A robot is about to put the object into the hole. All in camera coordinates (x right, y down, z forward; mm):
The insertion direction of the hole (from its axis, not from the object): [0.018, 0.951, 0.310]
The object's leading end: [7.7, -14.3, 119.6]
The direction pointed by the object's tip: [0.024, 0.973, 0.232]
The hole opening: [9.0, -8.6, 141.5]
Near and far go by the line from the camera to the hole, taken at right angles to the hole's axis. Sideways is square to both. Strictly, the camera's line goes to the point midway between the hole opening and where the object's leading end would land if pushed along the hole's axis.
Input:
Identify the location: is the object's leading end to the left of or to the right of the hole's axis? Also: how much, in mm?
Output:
0.2 mm right
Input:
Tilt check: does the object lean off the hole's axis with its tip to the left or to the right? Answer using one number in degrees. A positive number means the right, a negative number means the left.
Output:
1
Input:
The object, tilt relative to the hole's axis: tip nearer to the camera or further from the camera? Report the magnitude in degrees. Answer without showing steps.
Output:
5° nearer
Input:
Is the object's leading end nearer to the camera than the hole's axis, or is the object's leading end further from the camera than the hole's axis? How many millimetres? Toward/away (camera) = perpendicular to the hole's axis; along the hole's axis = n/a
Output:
19.1 mm nearer
